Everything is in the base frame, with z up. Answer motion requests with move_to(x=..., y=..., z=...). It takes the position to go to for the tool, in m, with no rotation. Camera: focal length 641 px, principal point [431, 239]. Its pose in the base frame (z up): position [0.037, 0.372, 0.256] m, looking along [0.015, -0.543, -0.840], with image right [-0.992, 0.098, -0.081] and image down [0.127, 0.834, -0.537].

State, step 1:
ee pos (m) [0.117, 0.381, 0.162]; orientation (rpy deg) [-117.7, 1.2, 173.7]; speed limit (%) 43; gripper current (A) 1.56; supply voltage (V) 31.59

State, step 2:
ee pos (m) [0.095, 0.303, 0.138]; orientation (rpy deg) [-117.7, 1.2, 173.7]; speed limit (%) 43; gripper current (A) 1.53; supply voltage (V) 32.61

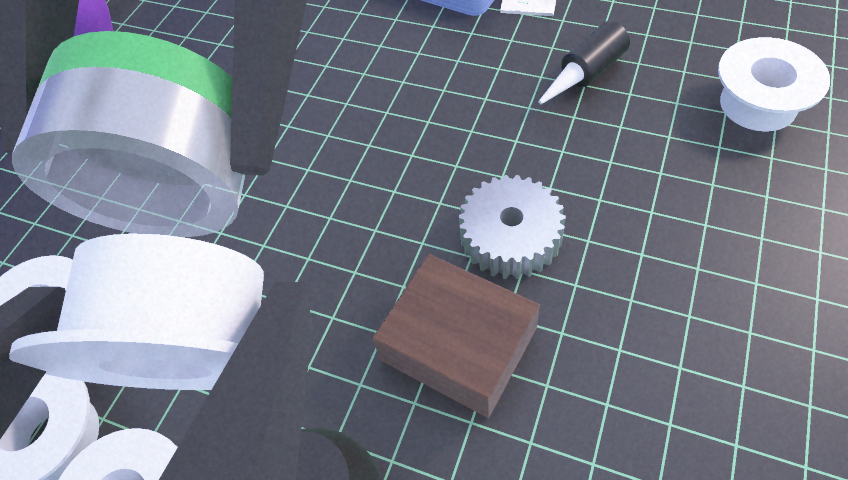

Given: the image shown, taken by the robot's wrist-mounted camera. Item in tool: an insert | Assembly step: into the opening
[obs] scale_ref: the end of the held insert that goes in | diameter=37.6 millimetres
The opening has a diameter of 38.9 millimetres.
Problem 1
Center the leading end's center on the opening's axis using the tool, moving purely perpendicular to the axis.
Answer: move_to(x=0.118, y=0.298, z=0.125)
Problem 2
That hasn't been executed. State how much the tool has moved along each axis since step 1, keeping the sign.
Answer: [-0.022, -0.078, -0.024]
